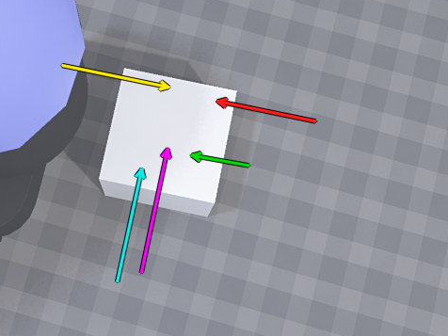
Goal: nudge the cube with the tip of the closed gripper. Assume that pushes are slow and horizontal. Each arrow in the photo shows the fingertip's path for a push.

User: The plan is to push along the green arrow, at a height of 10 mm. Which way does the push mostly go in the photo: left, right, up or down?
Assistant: left

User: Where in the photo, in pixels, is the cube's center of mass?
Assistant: (167, 145)

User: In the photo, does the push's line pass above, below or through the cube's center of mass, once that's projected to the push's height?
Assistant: Through it

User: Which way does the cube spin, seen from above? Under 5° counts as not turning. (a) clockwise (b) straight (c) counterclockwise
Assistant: b
